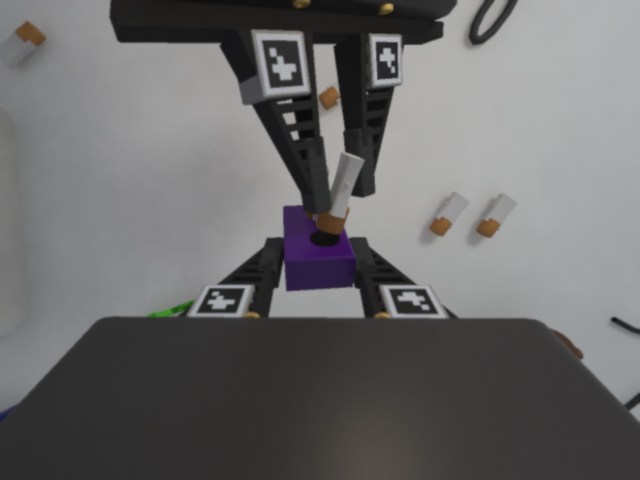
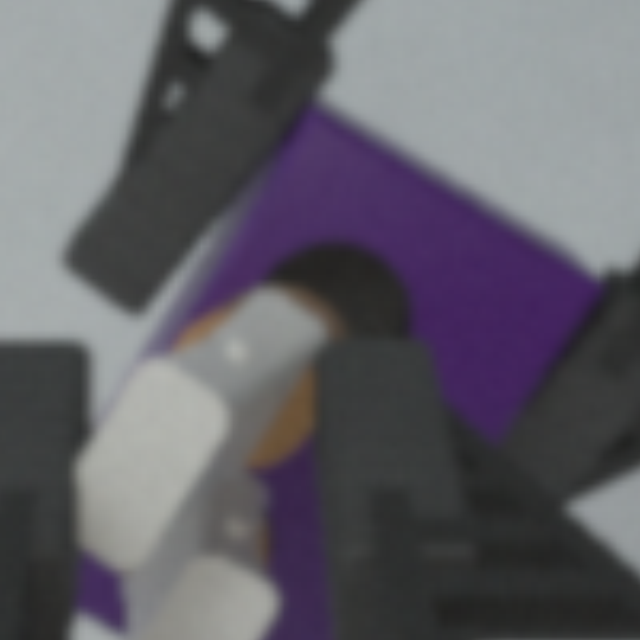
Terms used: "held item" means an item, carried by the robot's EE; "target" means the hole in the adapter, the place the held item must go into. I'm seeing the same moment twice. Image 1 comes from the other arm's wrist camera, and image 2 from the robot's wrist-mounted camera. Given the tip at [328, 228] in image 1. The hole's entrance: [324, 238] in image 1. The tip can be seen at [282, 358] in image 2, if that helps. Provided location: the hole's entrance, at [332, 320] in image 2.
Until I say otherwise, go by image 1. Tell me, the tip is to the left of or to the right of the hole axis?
Right
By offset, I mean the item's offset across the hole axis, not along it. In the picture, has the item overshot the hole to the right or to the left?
It has overshot to the right.
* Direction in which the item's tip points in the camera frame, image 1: [-0.27, 0.89, 0.37]
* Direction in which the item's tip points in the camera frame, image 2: [0.34, -0.21, 0.92]
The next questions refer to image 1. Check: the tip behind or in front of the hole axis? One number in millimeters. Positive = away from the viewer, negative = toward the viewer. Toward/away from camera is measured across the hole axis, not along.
4.7
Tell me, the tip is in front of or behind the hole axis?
Behind
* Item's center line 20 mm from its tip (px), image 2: [198, 421]
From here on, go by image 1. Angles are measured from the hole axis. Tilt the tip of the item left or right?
Right
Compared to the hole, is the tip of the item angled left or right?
Left.
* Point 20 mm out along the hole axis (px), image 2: [352, 384]
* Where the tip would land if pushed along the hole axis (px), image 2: [281, 351]
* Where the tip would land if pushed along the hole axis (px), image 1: [328, 232]
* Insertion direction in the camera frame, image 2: [0.01, -0.23, 0.97]
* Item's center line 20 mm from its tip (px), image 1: [343, 183]
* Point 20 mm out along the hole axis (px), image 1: [326, 194]
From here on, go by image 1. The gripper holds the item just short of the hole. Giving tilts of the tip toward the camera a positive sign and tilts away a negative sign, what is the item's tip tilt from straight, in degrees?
+12°
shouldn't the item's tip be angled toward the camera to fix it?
no
